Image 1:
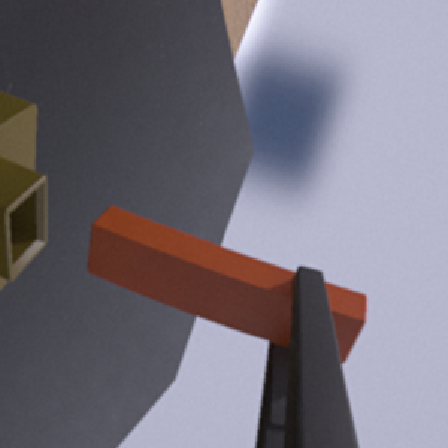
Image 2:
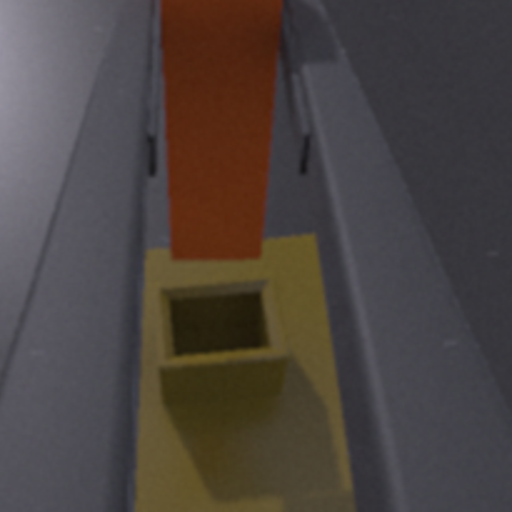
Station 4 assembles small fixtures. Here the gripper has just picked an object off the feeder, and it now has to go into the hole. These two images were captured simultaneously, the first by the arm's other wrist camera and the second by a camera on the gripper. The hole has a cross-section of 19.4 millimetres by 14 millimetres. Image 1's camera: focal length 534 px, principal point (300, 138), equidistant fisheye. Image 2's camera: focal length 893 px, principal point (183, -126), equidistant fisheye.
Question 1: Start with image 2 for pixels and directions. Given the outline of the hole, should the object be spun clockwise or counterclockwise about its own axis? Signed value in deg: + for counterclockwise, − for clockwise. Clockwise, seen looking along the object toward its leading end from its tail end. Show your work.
Across its leading end, its midline runs from (175, 239) to (255, 237)
Matched to the hole, that would run from (175, 242) to (255, 235)
So it's rolled about 5° clockwise
Answer: +5
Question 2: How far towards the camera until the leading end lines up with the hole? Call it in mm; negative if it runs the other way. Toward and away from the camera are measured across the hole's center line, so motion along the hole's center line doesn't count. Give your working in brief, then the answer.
Image 2: leading end at (215, 238), hole at (219, 319)
Image 1: leading end at (97, 237), hole at (28, 229)
Let g be the gap along the axis, d the offset away from image 2's camera, and s the offset to the right in image 2
s ≈ -1.2 mm
In image 2 it looks 15.8 mm out along the axis: 0.49 g + 0.87 d + 0.01 s = 15.8
In image 1 it looks 18.8 mm out along the axis: 0.9 g + 0.34 d + 0.27 s = 18.8
Solving: g = 18.3 mm, d = 7.9 mm
Answer: +7.9
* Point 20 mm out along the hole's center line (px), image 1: (89, 256)
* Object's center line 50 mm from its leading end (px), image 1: (266, 301)
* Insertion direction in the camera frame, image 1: [-0.95, -0.32, 0.03]
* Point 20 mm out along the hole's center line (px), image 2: (220, 267)
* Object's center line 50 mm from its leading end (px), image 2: (218, 51)
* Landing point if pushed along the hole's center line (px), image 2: (214, 287)
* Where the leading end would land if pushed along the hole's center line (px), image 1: (43, 214)
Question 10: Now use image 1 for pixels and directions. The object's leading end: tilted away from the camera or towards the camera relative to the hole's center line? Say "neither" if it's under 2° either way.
neither
